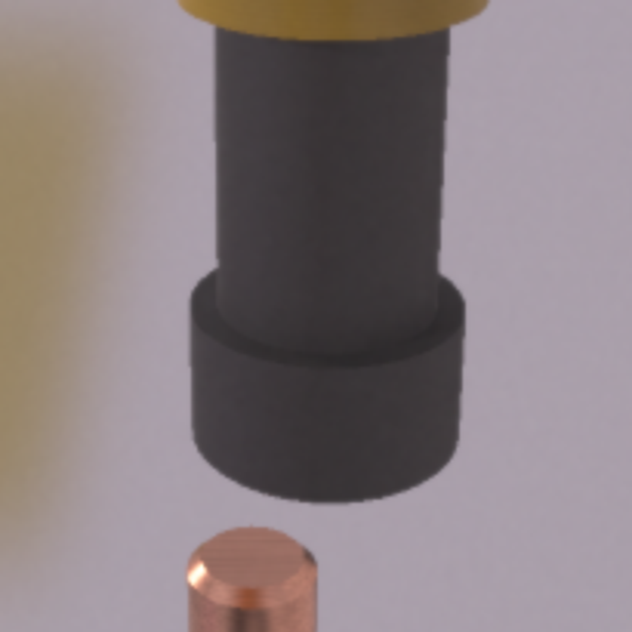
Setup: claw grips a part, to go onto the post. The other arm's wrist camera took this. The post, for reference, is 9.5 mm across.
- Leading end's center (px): (324, 431)
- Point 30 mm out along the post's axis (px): (250, 171)
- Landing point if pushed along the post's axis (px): (322, 556)
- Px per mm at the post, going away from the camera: 8.2
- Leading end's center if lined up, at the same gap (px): (251, 431)
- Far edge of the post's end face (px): (253, 526)
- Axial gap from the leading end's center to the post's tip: 10.5 mm
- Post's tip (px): (252, 556)
